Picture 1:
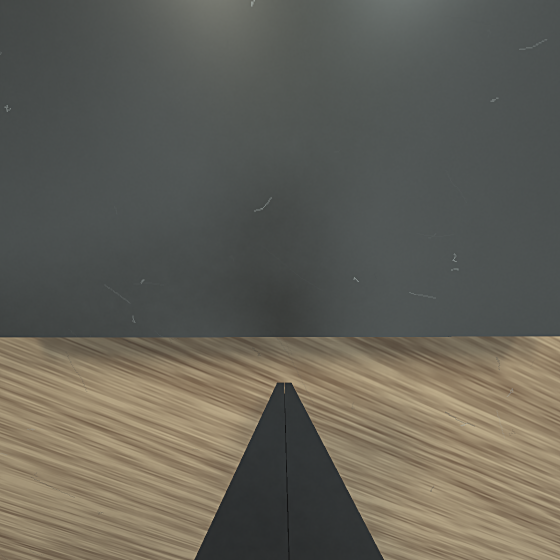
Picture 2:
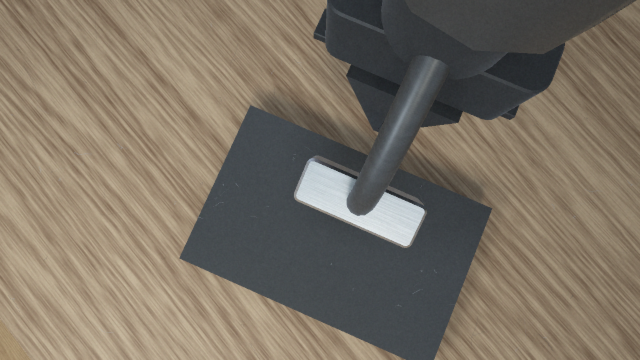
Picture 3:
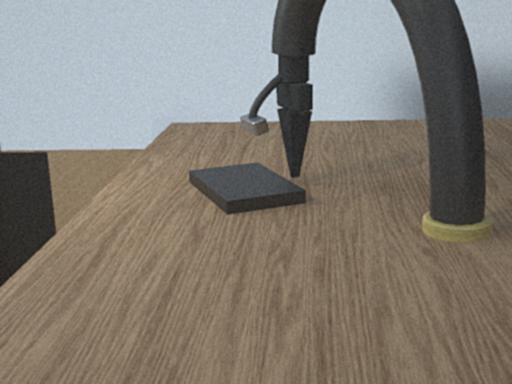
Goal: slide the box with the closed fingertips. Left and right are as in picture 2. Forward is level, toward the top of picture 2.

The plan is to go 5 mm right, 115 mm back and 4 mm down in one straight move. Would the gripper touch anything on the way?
Yes
